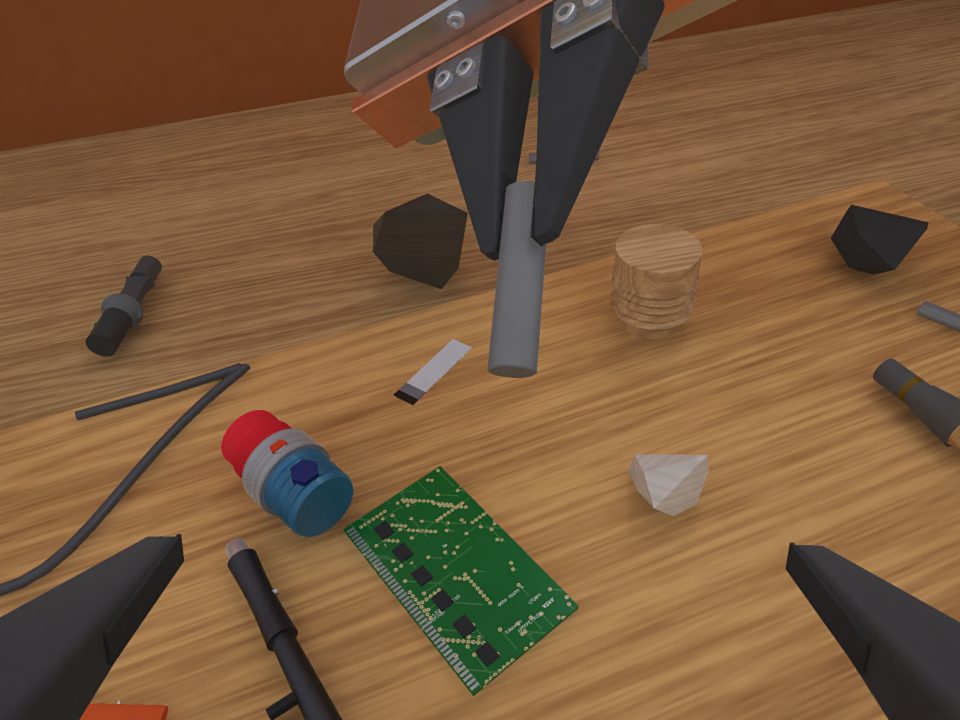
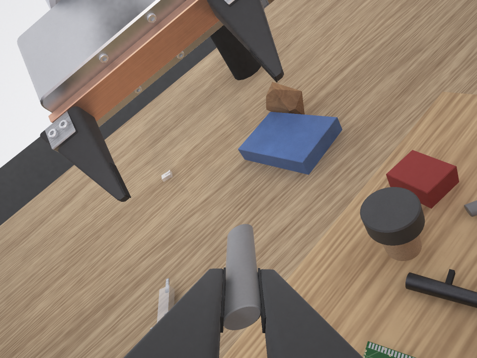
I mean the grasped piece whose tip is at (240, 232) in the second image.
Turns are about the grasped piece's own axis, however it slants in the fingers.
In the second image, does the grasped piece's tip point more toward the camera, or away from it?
Away
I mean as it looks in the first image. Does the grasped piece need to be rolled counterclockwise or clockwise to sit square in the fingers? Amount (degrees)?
32 degrees counterclockwise
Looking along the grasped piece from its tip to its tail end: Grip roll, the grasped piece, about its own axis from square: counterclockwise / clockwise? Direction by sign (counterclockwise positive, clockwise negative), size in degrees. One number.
-32
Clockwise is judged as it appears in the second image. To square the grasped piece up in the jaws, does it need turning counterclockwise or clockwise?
Clockwise
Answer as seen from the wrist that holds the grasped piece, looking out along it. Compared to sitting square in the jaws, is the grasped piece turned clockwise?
No
